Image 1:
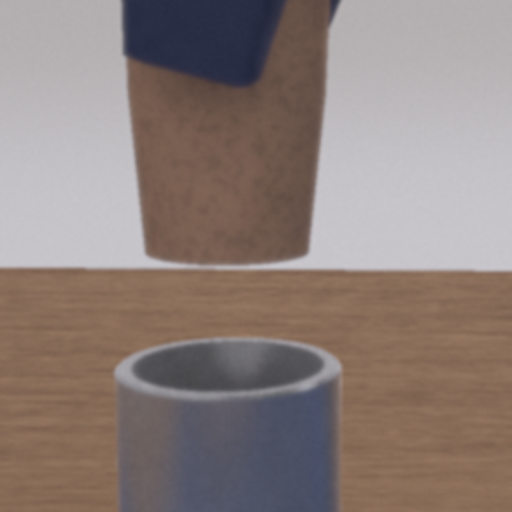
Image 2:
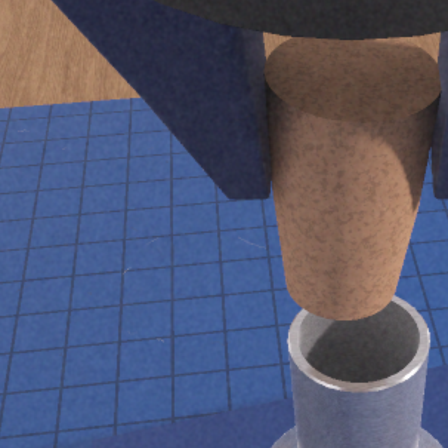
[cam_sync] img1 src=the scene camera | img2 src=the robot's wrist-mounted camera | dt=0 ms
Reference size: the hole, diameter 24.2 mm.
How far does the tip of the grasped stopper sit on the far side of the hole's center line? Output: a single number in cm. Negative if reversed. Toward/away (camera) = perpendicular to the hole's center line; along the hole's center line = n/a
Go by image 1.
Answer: -0.35
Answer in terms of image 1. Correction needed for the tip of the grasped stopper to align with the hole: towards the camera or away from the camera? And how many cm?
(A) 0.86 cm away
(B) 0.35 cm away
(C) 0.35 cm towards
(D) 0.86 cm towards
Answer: B
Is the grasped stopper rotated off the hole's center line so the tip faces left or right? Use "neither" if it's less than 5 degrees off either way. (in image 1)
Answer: neither
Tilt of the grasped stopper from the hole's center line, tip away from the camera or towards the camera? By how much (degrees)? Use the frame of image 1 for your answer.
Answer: 3.2 degrees towards
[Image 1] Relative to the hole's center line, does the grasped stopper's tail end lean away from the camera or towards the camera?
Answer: away
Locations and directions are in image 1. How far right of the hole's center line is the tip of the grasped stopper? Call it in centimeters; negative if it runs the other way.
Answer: 0.01
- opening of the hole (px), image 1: (228, 365)
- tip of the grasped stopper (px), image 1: (227, 252)
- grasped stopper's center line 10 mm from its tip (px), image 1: (227, 171)
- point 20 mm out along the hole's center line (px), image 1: (225, 209)
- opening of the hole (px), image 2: (358, 336)
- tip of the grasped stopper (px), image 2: (341, 280)
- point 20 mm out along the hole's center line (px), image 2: (359, 257)
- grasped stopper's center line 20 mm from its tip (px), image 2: (347, 187)
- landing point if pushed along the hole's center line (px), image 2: (342, 339)
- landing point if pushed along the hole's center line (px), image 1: (229, 373)
